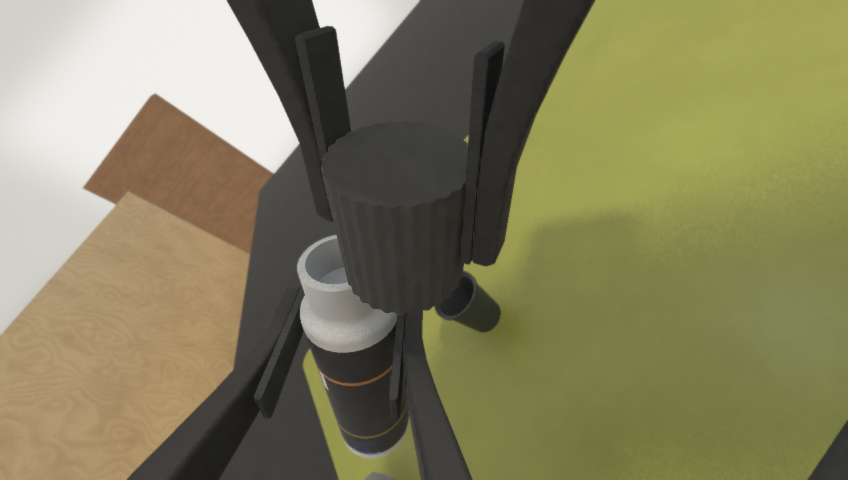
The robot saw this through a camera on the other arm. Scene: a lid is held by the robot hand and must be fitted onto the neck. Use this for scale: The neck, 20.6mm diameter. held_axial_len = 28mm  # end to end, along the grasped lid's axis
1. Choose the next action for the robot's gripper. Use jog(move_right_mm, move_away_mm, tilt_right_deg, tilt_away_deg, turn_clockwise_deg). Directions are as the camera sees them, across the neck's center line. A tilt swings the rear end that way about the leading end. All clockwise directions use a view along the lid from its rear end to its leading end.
jog(-14.5, 9.9, 0, 6, 0)
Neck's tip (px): (340, 259)
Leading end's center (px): (405, 265)
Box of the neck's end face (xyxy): [299, 234, 381, 288]
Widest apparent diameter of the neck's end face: 83 px
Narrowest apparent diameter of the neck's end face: 53 px
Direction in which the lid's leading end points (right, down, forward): [-0.02, 0.70, 0.71]
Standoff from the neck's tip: 4.1 mm
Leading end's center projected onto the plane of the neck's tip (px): (405, 277)
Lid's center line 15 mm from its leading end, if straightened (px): (401, 210)
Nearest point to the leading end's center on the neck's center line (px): (337, 246)
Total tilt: 5.6°
